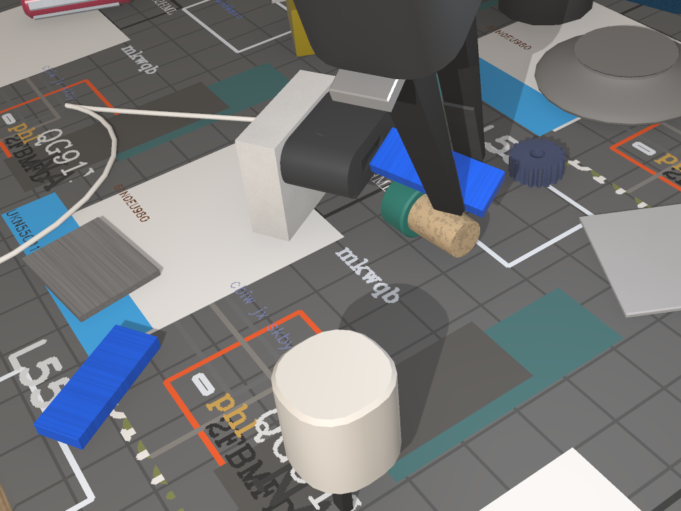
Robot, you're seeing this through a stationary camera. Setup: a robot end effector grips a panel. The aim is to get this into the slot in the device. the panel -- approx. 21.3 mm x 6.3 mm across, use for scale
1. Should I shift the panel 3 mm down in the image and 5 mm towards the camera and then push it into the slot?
No. Swing the panel's rear end 9.4° up in the image, pivoting on its tip. Turn it 21.7° clockwise, as seen from its rear end. Then make that move, and push it straight in.
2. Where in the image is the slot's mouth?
(372,153)
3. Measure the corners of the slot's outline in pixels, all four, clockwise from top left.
(382,133), (383,146), (362,174), (361,161)
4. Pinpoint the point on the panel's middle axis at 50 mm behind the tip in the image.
(481,189)
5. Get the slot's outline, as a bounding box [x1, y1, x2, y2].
[361, 133, 383, 174]
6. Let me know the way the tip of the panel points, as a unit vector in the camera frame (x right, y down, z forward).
[-0.85, -0.39, 0.36]
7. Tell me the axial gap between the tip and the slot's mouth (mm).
2 mm
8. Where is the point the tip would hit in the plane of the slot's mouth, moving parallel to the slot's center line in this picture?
(377,148)
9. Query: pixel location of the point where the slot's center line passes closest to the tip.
(376,154)
